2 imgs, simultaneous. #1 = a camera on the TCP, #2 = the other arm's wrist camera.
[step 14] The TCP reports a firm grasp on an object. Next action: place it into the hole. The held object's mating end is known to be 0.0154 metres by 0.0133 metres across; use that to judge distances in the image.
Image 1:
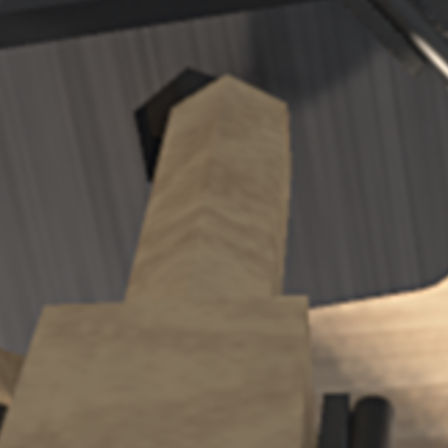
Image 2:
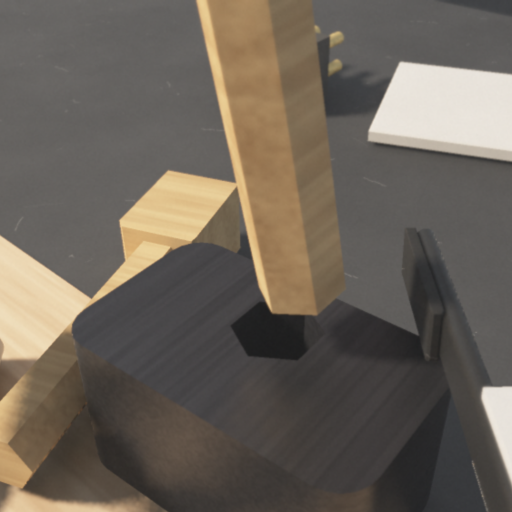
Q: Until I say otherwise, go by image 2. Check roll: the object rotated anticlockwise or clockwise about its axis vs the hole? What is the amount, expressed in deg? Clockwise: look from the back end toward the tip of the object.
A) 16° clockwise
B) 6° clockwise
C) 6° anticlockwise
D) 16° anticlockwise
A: B
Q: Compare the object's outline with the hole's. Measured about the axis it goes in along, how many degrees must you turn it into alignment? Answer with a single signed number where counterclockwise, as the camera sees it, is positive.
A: +6 degrees
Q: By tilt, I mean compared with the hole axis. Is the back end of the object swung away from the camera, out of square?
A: No
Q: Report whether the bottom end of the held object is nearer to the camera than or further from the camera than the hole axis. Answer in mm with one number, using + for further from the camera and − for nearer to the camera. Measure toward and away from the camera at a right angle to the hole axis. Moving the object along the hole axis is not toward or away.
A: -1.1
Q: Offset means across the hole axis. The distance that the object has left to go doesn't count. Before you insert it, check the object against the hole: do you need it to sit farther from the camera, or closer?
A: Farther
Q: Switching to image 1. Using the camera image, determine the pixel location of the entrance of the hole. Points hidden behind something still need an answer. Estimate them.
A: (201, 137)
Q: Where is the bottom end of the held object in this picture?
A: (232, 137)
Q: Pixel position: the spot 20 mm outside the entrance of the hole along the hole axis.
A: (201, 173)
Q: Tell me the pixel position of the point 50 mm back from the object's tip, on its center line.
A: (203, 322)
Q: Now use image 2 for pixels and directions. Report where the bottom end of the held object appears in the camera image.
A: (301, 287)
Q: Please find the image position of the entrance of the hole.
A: (277, 329)
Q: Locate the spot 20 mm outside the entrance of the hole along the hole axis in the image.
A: (278, 239)
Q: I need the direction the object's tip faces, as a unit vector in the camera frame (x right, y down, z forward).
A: [0.15, 0.76, 0.63]
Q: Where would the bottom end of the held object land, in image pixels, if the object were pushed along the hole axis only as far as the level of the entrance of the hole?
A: (300, 333)
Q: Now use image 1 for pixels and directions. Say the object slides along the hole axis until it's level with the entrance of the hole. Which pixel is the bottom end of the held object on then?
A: (230, 119)
